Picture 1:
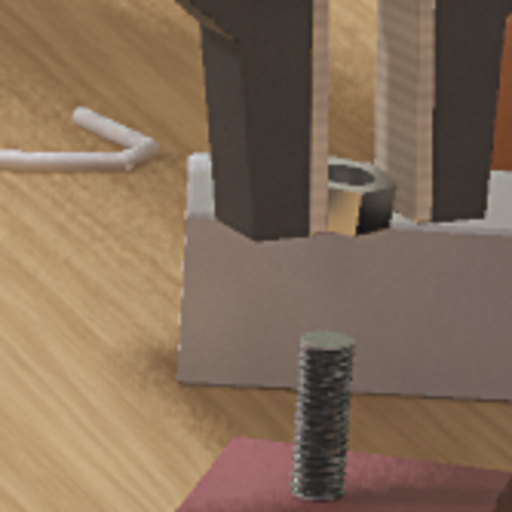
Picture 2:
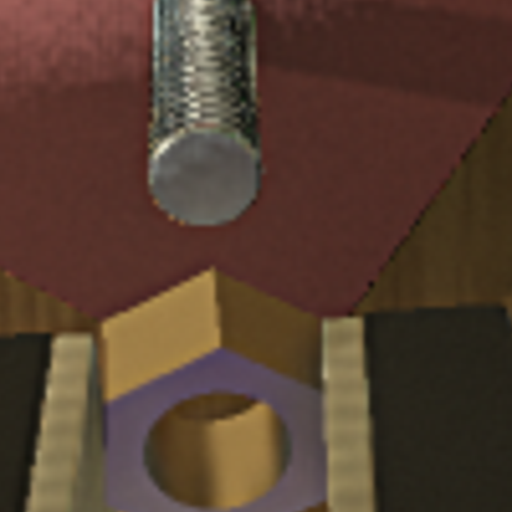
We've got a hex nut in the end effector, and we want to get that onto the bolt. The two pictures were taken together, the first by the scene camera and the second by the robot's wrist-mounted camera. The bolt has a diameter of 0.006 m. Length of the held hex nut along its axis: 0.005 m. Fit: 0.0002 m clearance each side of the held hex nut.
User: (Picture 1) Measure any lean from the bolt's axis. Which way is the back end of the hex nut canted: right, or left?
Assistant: It's canted right.
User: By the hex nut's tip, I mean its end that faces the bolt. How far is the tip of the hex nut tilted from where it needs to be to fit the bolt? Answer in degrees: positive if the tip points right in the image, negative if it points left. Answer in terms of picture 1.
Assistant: -5°
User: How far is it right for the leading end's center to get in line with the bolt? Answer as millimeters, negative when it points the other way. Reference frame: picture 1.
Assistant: 0
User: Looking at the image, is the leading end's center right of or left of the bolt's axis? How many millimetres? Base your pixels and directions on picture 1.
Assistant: 0 mm
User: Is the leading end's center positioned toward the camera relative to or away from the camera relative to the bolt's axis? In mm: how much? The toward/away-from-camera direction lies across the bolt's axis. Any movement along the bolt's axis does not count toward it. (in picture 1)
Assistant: Toward, 1 mm
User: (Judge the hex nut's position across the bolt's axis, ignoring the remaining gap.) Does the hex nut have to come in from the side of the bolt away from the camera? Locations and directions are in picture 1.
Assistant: No
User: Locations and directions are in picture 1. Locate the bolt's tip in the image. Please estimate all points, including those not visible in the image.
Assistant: (327, 338)
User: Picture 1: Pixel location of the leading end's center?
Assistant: (338, 220)
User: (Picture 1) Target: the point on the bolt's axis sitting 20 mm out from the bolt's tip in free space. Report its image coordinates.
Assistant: (339, 157)
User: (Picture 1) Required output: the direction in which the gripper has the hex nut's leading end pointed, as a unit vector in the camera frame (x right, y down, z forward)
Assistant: [-0.14, 0.94, 0.32]
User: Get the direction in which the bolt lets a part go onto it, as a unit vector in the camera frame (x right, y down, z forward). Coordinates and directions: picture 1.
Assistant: [-0.06, 0.96, 0.27]
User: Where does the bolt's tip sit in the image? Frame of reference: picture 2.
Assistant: (205, 178)
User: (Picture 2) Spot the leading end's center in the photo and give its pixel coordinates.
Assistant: (209, 365)
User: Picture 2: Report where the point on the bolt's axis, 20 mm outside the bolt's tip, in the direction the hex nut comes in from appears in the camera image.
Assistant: (208, 451)
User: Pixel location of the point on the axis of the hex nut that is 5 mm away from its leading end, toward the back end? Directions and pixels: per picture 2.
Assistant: (217, 449)
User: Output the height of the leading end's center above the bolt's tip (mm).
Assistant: 13 mm
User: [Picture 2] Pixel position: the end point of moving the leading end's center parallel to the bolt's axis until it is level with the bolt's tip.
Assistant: (206, 193)
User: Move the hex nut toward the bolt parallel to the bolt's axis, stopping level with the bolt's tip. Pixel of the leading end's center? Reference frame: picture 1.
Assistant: (330, 341)
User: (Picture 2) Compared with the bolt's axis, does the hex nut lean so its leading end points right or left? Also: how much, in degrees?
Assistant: Left, 3°
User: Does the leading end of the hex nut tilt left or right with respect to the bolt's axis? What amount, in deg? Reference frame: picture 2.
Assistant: Left, 3°
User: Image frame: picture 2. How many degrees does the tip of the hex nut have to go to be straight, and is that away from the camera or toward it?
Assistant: 5°, away from the camera
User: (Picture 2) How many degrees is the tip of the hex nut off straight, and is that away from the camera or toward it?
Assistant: 5°, toward the camera
